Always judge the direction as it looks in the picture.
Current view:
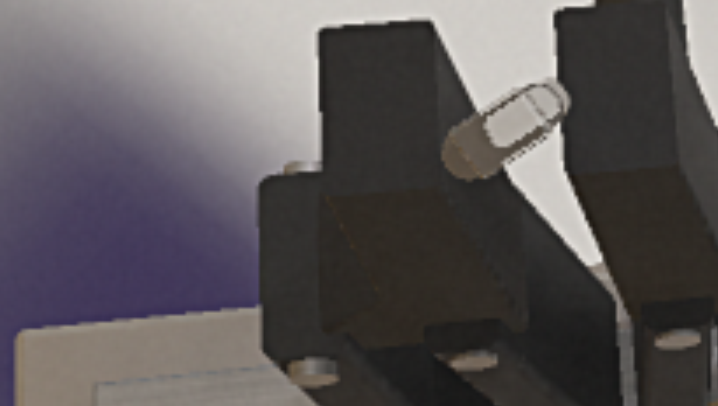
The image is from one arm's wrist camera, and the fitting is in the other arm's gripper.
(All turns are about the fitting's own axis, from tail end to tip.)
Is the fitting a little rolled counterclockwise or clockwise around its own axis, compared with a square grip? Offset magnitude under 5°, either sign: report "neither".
Counterclockwise
